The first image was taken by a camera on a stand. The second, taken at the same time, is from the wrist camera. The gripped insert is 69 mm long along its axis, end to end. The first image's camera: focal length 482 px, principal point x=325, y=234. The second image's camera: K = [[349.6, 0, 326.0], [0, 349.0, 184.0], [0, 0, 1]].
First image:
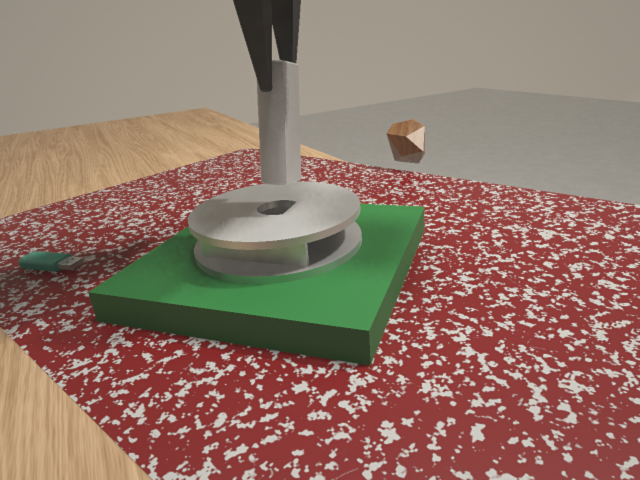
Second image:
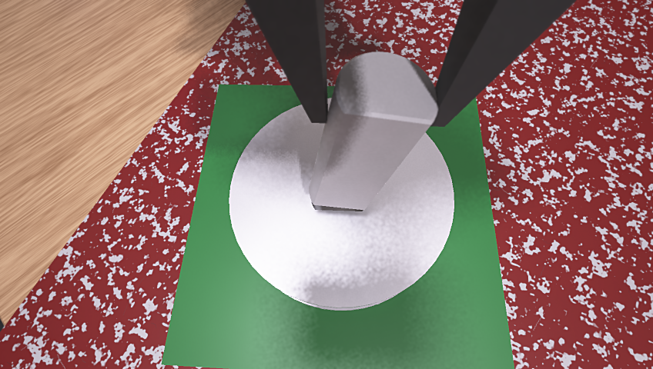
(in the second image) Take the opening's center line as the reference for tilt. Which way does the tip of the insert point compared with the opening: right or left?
Left

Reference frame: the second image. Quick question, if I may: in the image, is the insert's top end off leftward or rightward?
It is off 10.1° rightward.

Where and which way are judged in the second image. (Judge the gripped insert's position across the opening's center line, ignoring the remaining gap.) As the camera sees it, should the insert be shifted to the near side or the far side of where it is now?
the far side

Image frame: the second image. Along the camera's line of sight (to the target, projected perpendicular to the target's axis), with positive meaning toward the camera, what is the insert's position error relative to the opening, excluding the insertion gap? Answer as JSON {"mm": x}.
{"mm": 4.8}
